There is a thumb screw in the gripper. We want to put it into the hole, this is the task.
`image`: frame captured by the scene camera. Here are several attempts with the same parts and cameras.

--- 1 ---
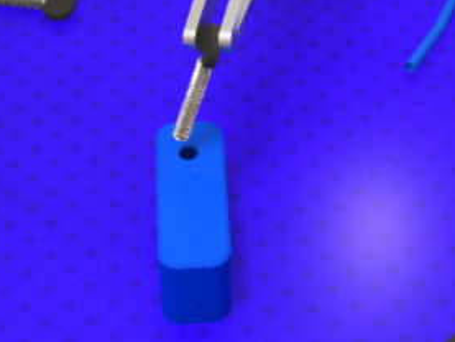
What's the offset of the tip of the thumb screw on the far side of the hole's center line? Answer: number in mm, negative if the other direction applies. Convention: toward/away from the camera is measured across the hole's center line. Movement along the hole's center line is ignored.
-2.4
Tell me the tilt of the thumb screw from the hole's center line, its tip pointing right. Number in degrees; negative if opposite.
-18
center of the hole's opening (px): (188, 152)

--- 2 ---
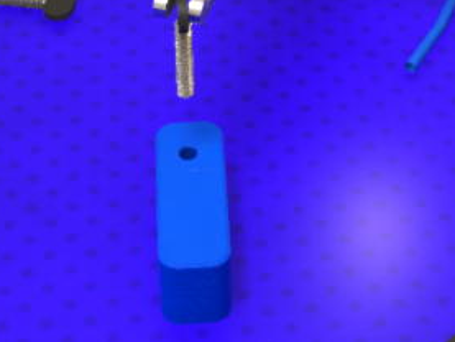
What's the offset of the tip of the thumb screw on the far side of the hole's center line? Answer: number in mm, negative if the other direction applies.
0.0
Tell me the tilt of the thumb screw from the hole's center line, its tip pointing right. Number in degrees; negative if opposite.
0
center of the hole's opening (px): (188, 152)

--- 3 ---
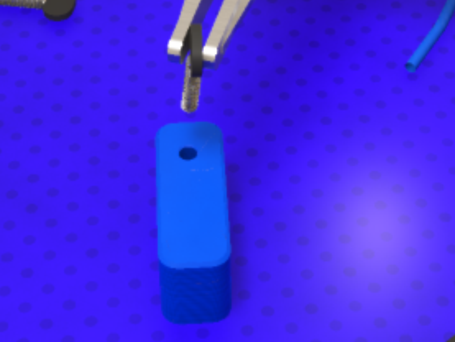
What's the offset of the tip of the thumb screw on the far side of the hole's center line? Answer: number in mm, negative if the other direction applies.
+3.9
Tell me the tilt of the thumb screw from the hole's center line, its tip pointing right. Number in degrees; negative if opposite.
-4
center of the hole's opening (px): (188, 152)

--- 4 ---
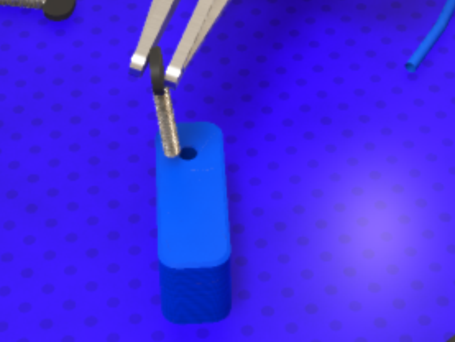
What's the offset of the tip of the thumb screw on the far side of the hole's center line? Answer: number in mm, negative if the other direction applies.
-3.7
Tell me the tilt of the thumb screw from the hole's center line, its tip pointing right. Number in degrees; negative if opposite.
+6
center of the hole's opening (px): (188, 152)

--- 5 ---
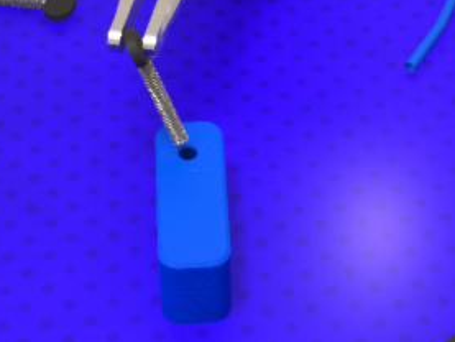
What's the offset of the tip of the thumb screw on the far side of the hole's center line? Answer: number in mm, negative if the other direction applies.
-0.9
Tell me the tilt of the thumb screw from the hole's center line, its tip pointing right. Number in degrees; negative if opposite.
+22
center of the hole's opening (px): (188, 152)

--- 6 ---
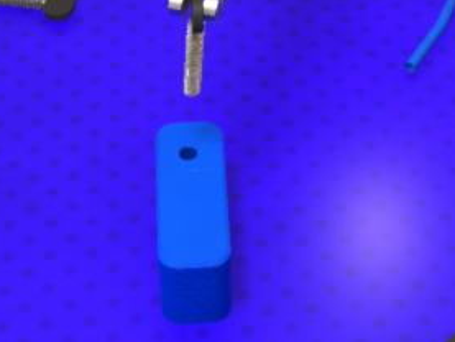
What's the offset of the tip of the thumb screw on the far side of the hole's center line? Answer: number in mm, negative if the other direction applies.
+0.6
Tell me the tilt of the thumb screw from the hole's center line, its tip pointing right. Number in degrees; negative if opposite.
-4
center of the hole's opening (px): (188, 152)

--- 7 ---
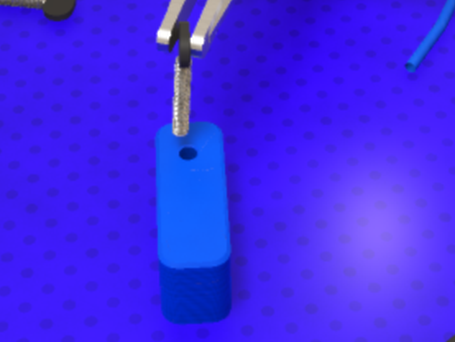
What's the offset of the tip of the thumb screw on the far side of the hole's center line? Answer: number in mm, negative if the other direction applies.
+4.1
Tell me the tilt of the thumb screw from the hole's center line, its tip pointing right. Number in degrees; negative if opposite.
-4
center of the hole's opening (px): (188, 152)

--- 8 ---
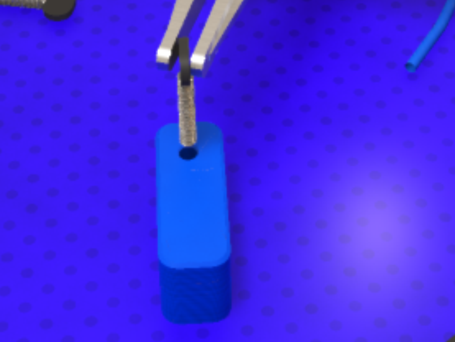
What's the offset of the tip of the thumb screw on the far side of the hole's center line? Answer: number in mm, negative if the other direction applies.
-0.1
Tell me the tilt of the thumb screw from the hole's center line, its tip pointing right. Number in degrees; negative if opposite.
0
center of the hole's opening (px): (188, 152)
